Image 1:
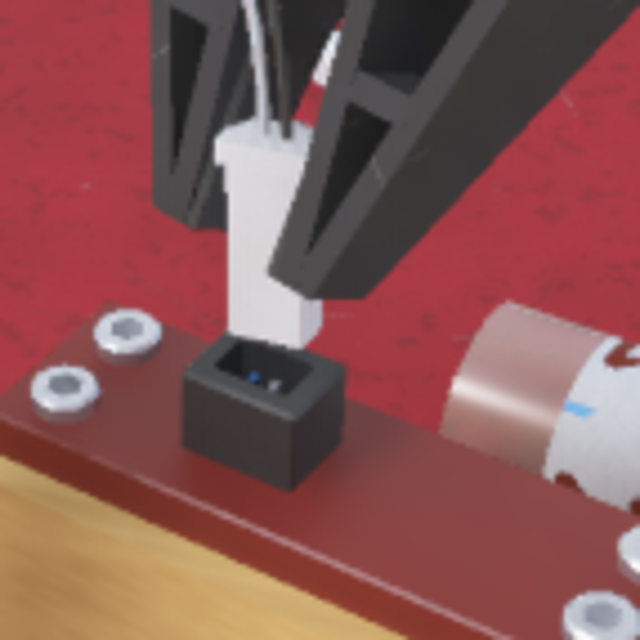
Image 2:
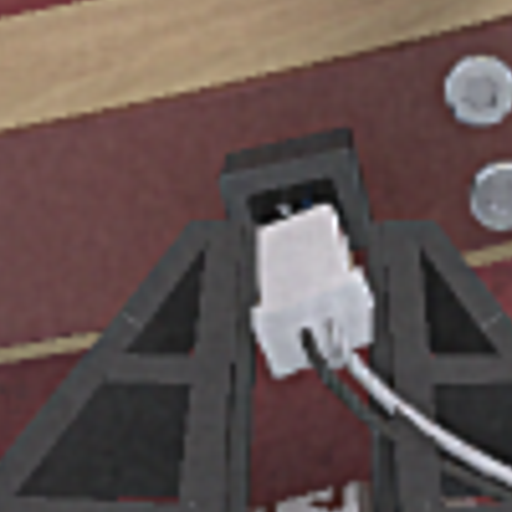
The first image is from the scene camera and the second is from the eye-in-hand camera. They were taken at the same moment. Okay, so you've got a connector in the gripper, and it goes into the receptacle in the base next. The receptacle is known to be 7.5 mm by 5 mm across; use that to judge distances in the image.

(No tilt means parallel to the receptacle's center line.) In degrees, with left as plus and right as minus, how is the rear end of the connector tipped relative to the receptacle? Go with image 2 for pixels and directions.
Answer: -6°

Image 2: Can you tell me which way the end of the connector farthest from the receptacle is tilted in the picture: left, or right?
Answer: Right

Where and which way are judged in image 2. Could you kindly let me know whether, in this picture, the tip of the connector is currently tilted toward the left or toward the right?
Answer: The tip is tilted toward the left.

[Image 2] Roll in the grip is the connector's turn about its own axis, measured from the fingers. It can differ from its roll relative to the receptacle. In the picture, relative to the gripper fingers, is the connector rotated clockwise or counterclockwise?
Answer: It's rotated counterclockwise.

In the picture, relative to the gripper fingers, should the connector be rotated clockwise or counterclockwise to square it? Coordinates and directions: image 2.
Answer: It should be rotated clockwise.

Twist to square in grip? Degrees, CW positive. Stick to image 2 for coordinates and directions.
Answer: +21°

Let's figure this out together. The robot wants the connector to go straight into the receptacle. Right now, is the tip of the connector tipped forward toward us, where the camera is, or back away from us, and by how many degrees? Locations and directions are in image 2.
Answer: Forward toward us, 3 degrees.

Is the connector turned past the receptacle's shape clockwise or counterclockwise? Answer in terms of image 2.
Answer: counterclockwise

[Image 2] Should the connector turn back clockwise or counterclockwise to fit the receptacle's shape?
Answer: clockwise

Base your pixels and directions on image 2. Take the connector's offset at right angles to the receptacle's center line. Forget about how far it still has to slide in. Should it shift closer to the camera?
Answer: Yes

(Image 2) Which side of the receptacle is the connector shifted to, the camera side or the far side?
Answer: The far side, 1.4 mm.

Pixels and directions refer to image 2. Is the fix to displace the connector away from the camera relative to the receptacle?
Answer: No
